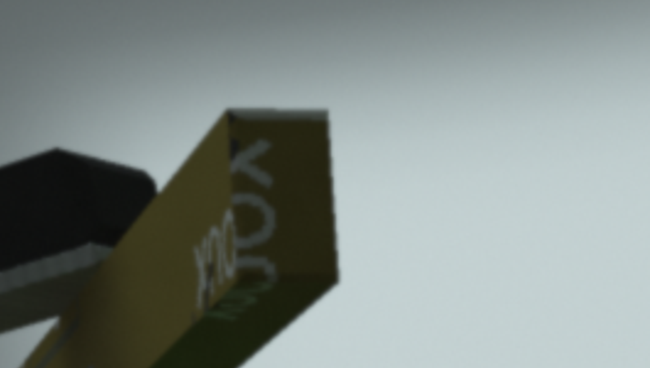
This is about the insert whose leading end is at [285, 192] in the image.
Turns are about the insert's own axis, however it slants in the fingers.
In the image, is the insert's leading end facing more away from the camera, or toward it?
Toward
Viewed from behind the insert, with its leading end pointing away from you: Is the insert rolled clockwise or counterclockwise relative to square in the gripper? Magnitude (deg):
8° counterclockwise
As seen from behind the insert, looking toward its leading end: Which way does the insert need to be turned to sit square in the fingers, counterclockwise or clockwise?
Clockwise
